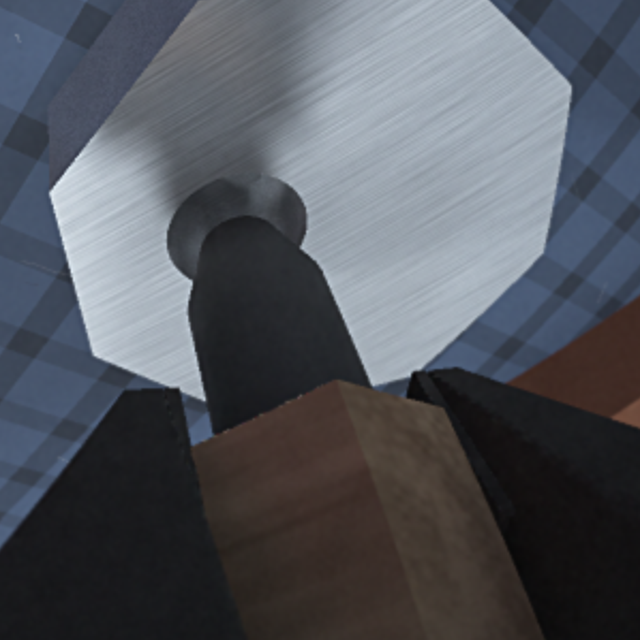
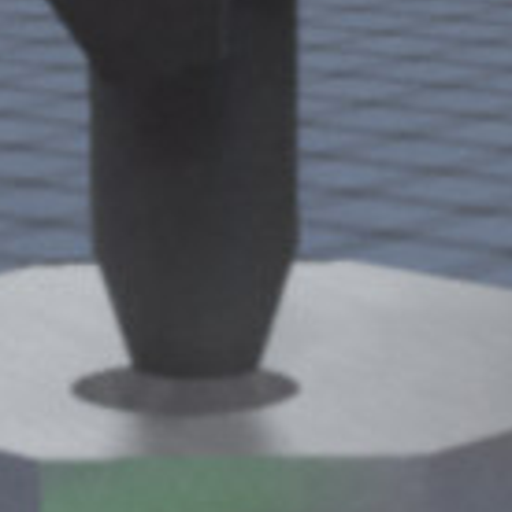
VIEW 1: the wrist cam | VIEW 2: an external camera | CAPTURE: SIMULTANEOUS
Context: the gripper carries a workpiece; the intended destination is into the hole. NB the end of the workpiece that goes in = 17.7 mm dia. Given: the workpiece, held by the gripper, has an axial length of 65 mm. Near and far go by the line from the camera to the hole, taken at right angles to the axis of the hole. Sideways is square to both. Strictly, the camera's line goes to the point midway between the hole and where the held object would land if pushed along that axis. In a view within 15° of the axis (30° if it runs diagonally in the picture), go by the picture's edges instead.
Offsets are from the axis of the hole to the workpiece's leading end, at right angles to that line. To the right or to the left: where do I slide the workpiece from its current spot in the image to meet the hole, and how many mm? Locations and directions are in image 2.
To the left, 1 mm
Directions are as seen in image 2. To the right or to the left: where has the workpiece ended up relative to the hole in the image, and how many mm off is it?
To the right, 1 mm
